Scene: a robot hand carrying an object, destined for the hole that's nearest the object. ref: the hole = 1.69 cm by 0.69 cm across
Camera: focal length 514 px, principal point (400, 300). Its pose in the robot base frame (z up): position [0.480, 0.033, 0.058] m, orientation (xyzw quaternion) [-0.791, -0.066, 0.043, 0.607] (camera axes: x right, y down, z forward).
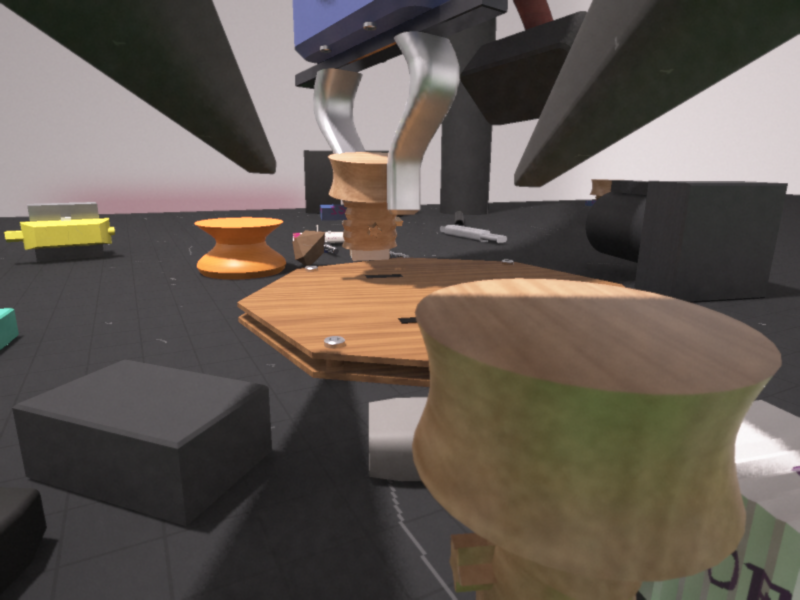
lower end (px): (369, 257)
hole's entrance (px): (384, 276)
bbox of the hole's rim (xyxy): [364, 273, 403, 278]
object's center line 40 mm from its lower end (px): (371, 166)
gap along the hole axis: 9 mm
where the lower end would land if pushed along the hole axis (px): (369, 277)
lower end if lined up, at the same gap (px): (384, 256)

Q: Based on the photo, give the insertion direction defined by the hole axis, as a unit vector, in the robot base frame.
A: [0.00, 0.00, -1.00]

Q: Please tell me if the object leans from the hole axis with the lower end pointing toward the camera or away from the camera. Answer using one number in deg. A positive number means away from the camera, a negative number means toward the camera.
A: 8

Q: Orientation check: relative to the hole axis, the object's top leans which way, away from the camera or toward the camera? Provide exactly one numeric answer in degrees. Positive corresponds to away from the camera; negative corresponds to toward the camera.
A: -8

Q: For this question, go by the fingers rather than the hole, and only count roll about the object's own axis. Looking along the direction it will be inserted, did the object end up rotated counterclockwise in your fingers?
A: No

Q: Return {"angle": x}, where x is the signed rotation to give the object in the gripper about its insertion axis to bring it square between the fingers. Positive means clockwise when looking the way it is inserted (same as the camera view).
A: {"angle": -23}

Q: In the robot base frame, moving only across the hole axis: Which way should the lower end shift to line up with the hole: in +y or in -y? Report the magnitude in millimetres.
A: +y, 5 mm

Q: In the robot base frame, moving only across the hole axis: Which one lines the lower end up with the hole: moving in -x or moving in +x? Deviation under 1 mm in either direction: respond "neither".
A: +x

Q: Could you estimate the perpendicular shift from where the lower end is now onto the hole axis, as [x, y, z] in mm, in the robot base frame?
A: [5.7, 4.7, 0.0]

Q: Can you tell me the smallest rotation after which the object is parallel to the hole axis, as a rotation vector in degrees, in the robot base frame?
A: [-8, -3, 0]

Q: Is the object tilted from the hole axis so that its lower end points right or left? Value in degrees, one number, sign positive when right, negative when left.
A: -1

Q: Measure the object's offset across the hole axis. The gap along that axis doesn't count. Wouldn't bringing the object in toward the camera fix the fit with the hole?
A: No

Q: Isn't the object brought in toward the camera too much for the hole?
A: Yes
